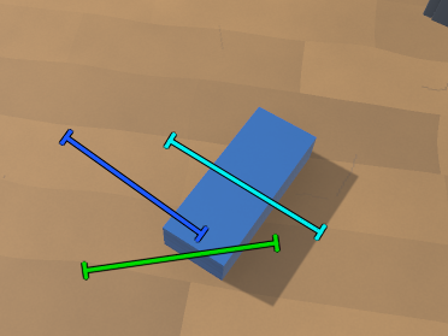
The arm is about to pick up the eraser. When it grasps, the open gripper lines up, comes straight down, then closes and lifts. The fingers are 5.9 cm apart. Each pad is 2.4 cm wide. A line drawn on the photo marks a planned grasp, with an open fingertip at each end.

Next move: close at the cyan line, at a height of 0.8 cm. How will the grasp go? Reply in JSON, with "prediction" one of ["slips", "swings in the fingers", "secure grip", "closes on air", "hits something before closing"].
{"prediction": "secure grip"}
